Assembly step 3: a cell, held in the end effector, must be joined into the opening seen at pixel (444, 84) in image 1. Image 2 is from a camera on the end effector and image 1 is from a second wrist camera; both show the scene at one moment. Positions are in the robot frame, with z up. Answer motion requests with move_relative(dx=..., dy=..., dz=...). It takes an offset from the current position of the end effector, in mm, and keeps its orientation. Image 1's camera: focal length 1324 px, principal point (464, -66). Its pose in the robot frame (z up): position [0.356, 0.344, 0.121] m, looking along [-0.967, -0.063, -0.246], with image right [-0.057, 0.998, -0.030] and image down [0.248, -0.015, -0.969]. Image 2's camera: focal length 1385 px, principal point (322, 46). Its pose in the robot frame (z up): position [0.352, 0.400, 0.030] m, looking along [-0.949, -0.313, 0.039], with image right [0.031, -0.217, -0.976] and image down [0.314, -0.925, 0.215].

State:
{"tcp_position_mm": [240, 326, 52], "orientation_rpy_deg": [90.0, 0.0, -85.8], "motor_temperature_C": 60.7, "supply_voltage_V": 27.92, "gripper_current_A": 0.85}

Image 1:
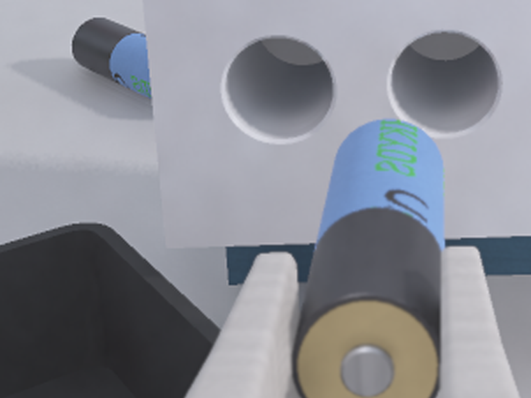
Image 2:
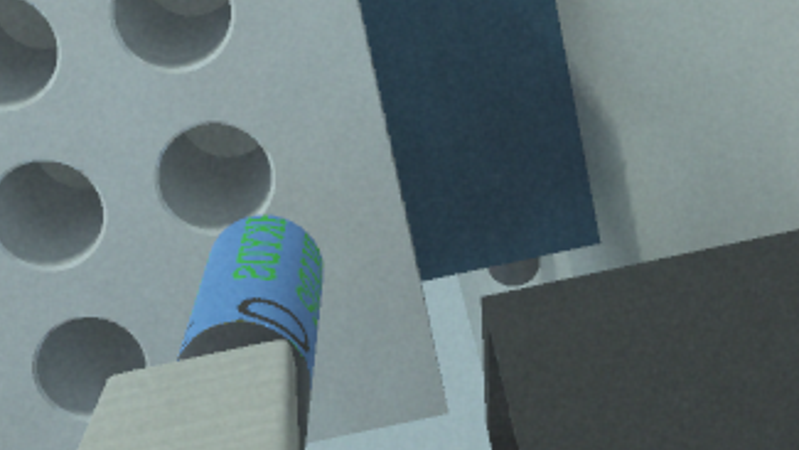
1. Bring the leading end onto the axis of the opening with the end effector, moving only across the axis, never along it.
move_relative(dx=-1, dy=7, dz=6)
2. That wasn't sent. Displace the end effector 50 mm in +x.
move_relative(dx=50, dy=0, dz=0)
